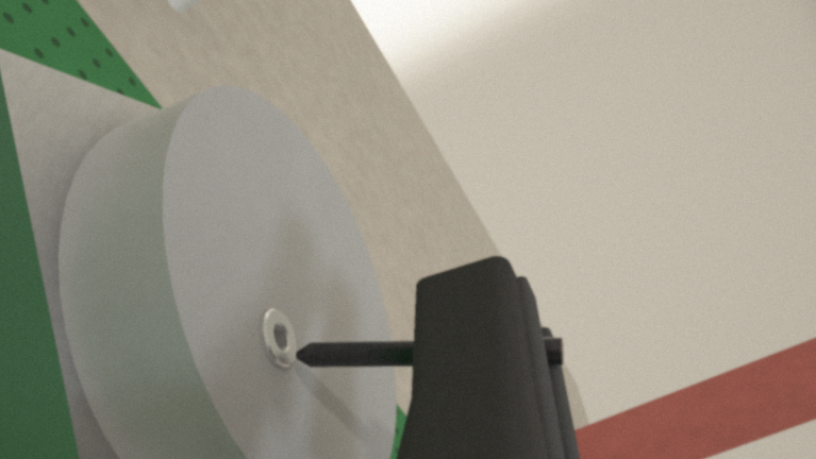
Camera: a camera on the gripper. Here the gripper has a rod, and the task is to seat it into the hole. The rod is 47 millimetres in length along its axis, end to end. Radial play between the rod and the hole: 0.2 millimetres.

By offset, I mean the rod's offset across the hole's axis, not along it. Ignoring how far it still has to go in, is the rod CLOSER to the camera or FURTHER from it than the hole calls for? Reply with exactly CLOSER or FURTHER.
FURTHER
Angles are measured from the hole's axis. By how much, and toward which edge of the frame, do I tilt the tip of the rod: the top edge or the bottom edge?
14° toward the bottom edge
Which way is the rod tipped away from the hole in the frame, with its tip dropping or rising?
rising
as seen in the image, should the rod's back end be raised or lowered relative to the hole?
it should be raised.
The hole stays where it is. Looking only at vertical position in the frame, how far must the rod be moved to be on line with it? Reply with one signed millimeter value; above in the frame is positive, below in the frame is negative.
+4.0 mm
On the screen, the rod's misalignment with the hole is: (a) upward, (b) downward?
(b) downward
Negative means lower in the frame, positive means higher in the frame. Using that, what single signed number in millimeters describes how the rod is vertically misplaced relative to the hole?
-4.0 mm
